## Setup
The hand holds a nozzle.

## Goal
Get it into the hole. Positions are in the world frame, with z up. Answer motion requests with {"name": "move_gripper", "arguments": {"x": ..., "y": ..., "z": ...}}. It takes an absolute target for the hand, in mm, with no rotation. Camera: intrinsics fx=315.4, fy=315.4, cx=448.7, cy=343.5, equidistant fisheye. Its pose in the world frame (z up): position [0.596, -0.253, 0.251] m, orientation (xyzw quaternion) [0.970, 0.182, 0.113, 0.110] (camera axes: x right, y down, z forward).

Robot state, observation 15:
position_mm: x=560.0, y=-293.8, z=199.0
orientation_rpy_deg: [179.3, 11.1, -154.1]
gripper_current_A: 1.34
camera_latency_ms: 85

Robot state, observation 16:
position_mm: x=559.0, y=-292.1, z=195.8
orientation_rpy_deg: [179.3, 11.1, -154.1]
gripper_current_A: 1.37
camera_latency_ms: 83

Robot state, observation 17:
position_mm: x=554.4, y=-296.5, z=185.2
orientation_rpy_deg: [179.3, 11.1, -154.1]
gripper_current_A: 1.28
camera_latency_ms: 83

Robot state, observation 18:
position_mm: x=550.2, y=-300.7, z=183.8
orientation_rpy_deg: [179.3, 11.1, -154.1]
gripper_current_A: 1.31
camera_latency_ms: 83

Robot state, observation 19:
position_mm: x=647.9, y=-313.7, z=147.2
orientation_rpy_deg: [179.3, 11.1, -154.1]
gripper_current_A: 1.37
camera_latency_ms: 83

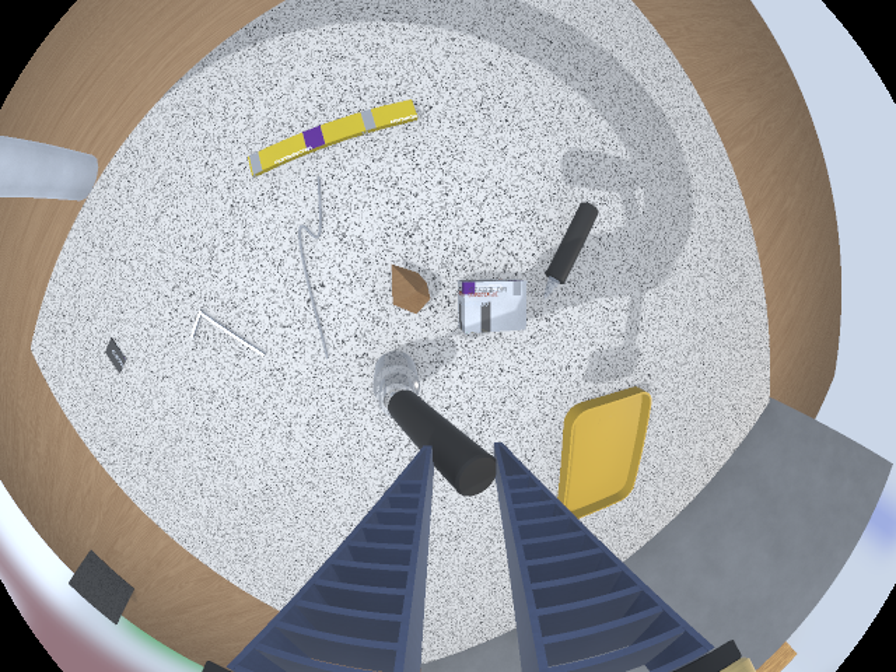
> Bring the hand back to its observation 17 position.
{"name": "move_gripper", "arguments": {"x": 554.4, "y": -296.5, "z": 185.2}}
